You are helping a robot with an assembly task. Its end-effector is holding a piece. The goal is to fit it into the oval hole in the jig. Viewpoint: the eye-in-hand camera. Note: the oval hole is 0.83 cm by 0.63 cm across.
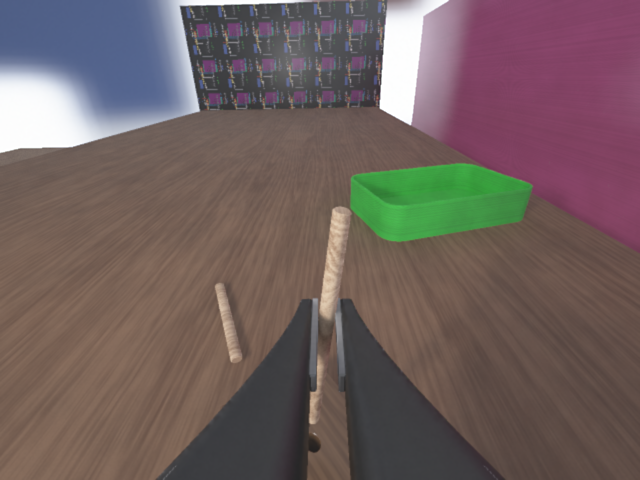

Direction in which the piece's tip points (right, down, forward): [-0.11, 0.91, 0.40]
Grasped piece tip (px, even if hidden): (312, 416)
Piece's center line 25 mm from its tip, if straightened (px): (310, 372)
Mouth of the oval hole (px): (312, 442)
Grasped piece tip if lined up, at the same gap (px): (310, 414)
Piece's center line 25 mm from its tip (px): (319, 368)

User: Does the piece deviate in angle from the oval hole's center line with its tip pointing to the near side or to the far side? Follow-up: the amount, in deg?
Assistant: 4° to the near side

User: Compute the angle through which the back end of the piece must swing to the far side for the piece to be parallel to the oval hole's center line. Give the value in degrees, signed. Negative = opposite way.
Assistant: -4

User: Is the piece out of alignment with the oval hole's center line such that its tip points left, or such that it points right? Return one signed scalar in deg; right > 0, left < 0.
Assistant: -8

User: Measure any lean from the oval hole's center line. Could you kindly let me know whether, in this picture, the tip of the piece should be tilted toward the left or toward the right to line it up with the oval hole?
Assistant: The tip should be tilted toward the right.

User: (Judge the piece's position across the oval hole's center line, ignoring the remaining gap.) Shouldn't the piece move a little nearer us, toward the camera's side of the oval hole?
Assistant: No

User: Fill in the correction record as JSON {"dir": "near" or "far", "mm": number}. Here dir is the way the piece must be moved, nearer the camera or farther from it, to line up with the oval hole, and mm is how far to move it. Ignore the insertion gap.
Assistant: {"dir": "far", "mm": 0.6}

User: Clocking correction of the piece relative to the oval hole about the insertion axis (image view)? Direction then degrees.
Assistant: CCW 34 deg

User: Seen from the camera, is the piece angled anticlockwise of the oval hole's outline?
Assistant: No
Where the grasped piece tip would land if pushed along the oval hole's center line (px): (314, 443)
